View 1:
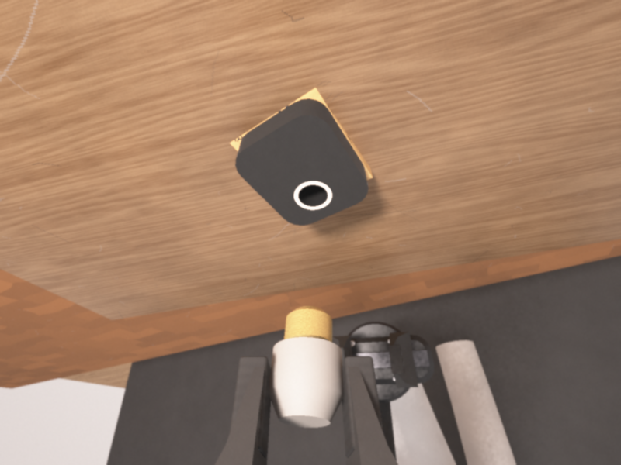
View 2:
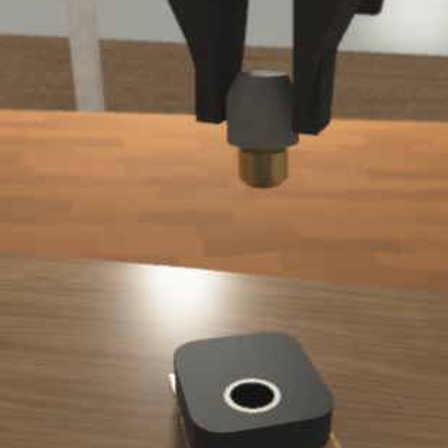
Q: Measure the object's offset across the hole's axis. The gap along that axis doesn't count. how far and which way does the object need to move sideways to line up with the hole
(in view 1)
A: 1.7 mm right

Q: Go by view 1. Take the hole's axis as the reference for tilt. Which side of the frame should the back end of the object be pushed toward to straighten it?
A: Right

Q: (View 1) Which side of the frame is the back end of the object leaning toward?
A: Left

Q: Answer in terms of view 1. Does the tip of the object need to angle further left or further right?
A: Further left

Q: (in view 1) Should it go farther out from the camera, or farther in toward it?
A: Farther out from the camera, 12.2 mm.

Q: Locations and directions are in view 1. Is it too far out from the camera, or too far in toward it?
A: Too far in toward the camera, 12.2 mm.

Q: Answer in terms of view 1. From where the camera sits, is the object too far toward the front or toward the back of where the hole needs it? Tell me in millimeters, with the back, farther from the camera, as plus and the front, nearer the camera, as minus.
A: -12.2 mm
